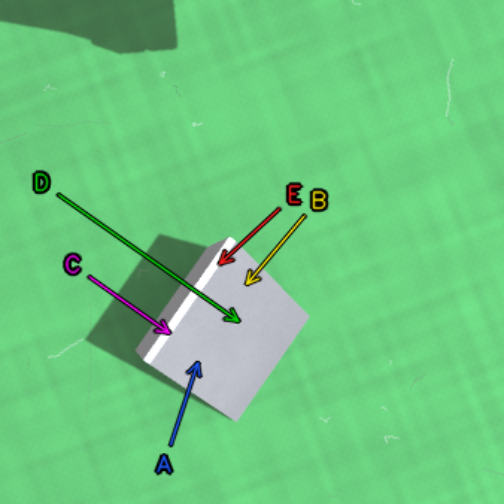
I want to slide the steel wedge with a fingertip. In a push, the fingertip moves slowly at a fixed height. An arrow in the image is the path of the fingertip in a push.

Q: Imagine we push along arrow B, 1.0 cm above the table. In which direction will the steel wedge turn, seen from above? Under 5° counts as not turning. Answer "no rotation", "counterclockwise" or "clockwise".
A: no rotation
